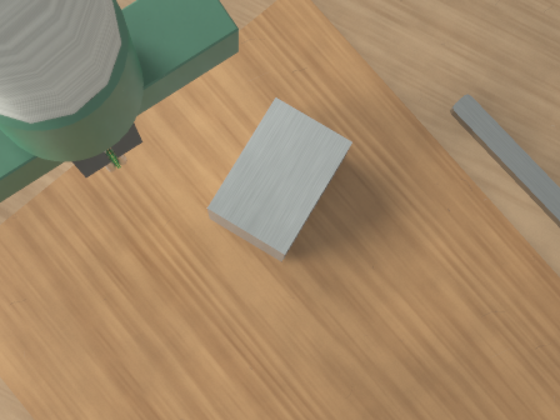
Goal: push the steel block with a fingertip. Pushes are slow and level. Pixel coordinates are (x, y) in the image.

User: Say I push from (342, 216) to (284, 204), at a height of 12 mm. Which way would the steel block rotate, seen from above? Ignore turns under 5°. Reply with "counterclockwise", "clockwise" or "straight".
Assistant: clockwise
